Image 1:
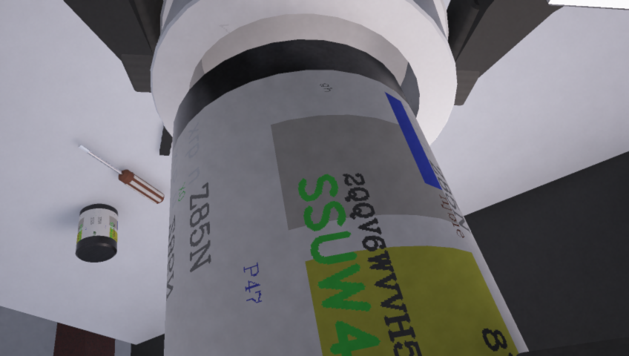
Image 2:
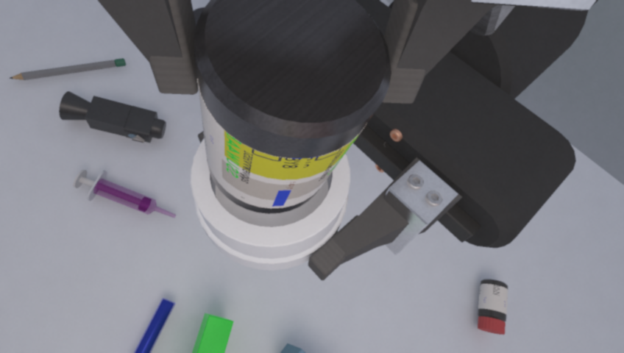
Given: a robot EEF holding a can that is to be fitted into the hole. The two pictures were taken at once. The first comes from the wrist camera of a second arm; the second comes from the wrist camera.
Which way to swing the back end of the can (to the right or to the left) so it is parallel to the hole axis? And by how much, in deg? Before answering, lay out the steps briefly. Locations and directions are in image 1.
Leading end at (292, 131)
30 mm back along its center line: (328, 301)
If it were straight, that would be at (286, 306)
The difference has a component of 41.2 px to the right
At about 7.72 px/mm, that's 41.2 / 7.72 = 5.3 mm
Its back end leans asin(5.3 / 30) = 10° that way, so its leading end points to the left
Final answer: left, 10°

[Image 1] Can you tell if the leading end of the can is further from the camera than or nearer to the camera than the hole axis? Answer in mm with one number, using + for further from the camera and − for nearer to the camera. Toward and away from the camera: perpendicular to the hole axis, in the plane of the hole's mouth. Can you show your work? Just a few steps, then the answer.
Image 1: leading end at (292, 131), hole at (305, 117)
Image 2: leading end at (268, 157), hole at (271, 169)
Let g be the gap along the axis, d the offset away from image 1's camera, and s the offset to the right in image 1
s ≈ -2.2 mm
In image 1 it looks 2.4 mm out along the axis: 0.72 g + 0.69 d + 0.02 s = 2.4
In image 2 it looks 3.8 mm out along the axis: 0.48 g - 0.55 d - 0.68 s = 3.8
Solving: g = 4.0 mm, d = -0.7 mm
Final answer: -0.7

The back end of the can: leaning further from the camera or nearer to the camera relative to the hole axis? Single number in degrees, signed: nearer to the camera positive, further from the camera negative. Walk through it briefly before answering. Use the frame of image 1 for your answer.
If it were straight, the can would be seen about 48° from end-on
It's seen about 48° from end-on
Its back end leans 48 - 48 = 0°
Final answer: 0
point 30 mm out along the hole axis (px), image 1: (304, 277)
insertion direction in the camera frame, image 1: [-0.01, -0.82, 0.57]
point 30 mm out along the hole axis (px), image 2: (269, 114)
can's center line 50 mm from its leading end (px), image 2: (294, 60)
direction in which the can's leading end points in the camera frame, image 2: [-0.21, 0.35, 0.91]
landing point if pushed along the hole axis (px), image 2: (269, 163)
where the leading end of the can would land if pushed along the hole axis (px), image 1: (292, 115)

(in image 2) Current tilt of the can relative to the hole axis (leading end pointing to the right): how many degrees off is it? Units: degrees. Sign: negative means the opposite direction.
-7

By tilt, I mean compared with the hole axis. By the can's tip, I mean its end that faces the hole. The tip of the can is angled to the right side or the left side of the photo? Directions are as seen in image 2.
It is angled to the left side.
